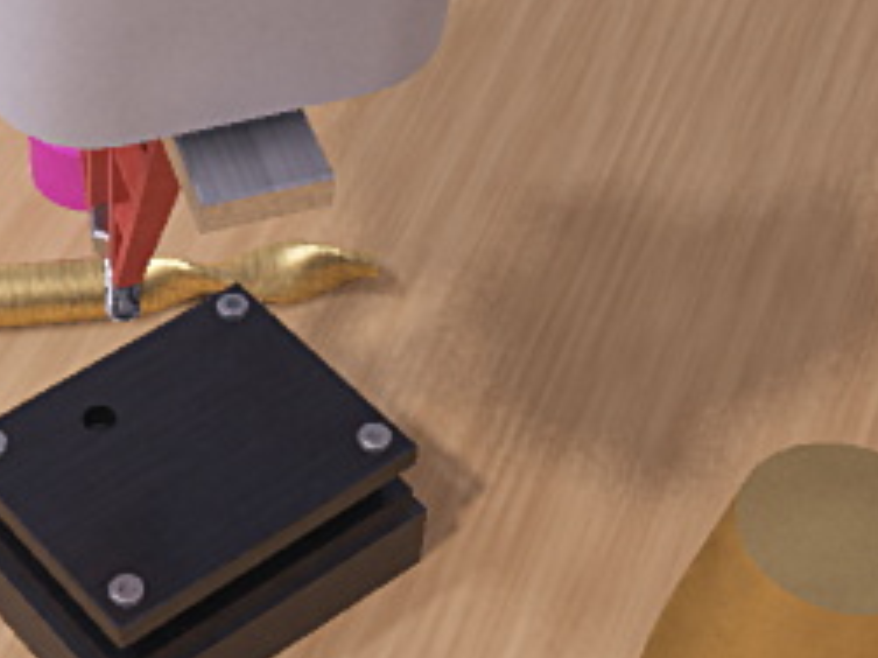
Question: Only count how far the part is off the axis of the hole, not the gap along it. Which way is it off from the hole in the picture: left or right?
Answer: Right
